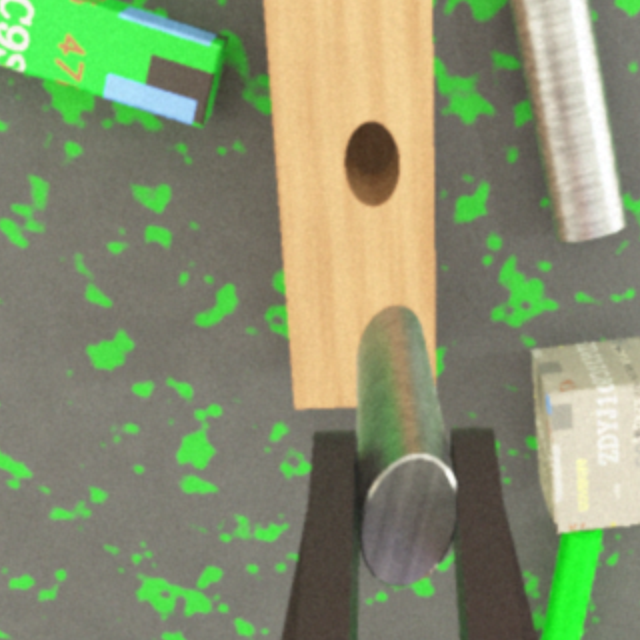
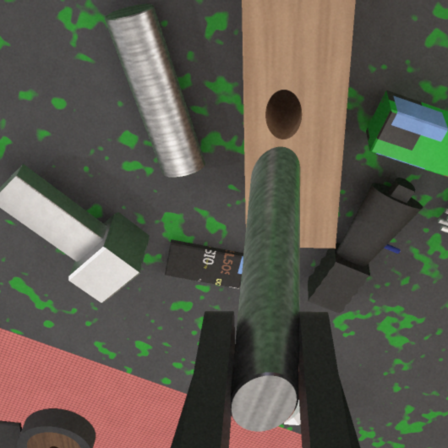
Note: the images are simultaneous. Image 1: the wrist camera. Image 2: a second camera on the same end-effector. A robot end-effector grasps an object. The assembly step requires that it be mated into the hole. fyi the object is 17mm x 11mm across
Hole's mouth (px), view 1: (372, 164)
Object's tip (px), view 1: (390, 353)
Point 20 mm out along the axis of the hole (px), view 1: (373, 189)
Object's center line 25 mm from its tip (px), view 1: (396, 407)
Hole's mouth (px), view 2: (283, 115)
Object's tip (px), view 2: (275, 175)
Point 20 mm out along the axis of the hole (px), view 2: (283, 146)
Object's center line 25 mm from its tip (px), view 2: (271, 249)
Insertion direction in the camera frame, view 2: [0.03, -0.60, 0.80]
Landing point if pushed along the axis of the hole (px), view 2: (278, 66)
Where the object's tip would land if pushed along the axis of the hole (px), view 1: (383, 241)

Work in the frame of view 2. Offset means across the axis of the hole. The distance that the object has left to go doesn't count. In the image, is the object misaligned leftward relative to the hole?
Yes

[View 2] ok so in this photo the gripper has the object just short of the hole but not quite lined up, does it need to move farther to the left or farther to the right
farther to the right

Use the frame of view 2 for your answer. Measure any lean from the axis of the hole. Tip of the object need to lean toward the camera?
No

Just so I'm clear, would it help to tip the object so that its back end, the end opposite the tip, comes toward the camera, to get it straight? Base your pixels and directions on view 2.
Yes

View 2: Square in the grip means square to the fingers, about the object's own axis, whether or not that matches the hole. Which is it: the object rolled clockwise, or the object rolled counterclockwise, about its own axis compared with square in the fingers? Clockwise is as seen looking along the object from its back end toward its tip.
Clockwise

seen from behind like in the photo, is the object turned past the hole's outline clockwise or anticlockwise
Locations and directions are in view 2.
clockwise

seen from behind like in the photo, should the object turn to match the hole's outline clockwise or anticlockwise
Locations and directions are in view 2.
anticlockwise

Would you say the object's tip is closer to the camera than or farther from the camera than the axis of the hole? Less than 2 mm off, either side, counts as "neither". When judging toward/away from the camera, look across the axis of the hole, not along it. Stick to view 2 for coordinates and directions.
Closer

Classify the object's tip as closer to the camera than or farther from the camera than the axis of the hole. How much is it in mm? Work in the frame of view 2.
16 mm closer

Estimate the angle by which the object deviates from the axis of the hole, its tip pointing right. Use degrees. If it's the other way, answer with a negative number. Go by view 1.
-1
